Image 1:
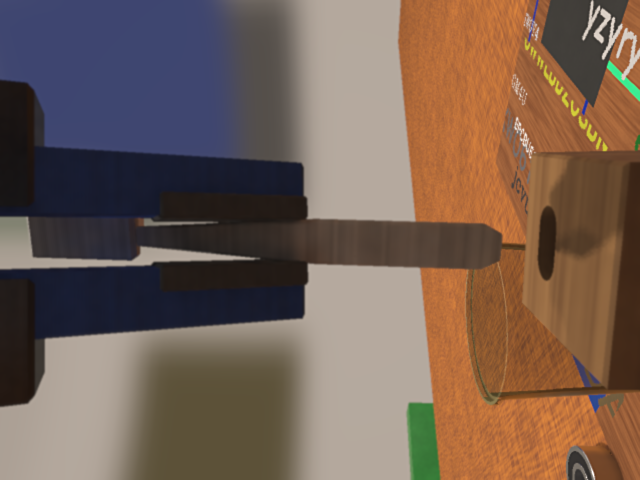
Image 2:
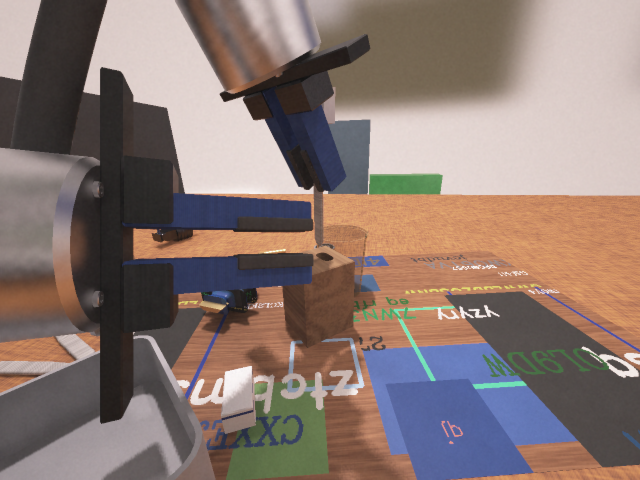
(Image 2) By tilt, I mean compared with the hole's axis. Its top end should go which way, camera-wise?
Away from the camera.
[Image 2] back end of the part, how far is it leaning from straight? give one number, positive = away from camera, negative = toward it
-2.3°
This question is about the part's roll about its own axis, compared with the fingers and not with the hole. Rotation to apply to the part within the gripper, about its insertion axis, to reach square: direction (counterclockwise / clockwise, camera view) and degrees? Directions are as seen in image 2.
counterclockwise, 14.1°
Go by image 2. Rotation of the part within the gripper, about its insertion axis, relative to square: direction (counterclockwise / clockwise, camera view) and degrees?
clockwise, 14.1°
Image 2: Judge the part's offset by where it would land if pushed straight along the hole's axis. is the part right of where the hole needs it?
no
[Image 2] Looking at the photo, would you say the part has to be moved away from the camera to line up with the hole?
Yes
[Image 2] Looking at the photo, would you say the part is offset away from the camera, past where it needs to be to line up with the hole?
No
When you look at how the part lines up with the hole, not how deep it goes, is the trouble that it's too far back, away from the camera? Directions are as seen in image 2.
No
